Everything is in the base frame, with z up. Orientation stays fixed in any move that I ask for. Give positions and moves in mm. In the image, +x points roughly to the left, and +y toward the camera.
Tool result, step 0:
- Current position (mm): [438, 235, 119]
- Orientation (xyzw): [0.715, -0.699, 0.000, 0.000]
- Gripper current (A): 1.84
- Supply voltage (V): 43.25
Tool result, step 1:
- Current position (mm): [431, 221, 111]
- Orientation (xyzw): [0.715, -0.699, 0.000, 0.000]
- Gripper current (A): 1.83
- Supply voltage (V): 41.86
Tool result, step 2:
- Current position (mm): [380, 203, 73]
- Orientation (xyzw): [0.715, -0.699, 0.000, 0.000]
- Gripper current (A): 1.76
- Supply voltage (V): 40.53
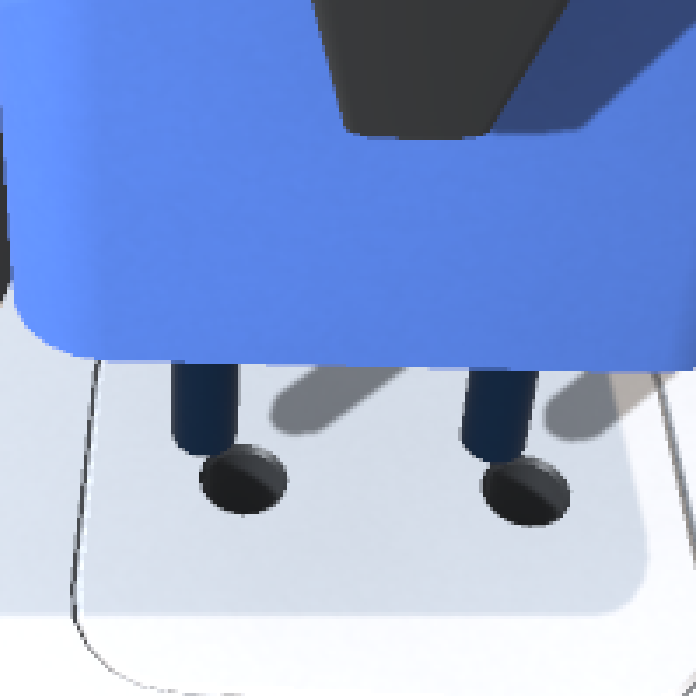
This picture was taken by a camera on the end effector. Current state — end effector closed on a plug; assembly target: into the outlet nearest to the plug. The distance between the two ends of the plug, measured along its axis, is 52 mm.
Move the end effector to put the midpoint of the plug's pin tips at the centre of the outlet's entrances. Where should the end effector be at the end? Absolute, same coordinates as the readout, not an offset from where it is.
[377, 203, 68]
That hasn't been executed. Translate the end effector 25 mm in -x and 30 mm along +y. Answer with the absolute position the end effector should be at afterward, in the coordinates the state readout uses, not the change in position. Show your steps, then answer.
Now at [380, 203, 73]
Move by [-25, 30, 0]
x: 380 - 25 = 355
y: 203 + 30 = 233
z: 73 + 0 = 73
Answer: [355, 233, 73]
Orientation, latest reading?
[0.715, -0.699, 0.000, 0.000]
